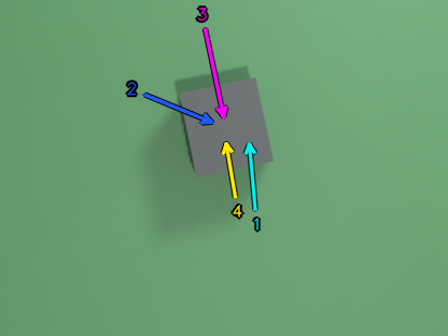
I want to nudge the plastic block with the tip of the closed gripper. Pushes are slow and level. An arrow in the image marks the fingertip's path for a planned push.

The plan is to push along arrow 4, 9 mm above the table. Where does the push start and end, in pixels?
From [235, 197] to [226, 143]

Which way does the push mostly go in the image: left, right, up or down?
up

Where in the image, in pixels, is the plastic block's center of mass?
[225, 128]

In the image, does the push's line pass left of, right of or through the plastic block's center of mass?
Through it

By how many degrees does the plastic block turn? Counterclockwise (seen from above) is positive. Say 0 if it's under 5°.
0
